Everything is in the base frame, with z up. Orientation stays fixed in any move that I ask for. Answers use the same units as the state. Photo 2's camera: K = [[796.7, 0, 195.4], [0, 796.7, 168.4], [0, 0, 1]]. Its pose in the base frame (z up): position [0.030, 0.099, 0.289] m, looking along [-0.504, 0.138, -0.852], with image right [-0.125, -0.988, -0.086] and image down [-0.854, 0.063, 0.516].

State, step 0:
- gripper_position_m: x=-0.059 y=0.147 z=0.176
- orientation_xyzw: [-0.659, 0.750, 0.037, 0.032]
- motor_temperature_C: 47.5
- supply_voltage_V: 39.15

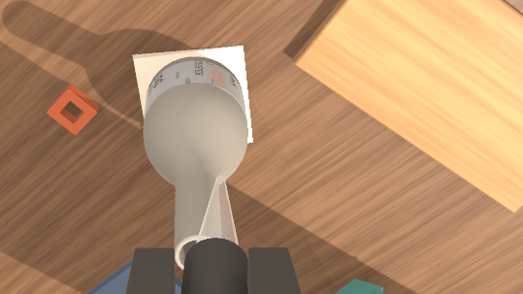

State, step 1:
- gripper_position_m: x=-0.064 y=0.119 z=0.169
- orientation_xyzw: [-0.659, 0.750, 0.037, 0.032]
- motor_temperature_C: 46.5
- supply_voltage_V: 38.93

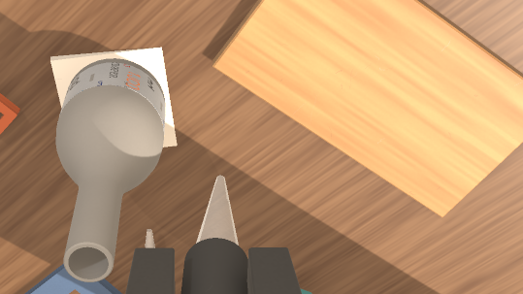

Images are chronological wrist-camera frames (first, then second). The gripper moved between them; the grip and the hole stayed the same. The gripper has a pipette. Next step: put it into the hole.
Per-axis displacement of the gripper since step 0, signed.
x=-0.005 y=-0.028 z=-0.007

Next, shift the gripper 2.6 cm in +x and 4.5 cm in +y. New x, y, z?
x=-0.038 y=0.164 z=0.169

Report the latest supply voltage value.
38.93 V
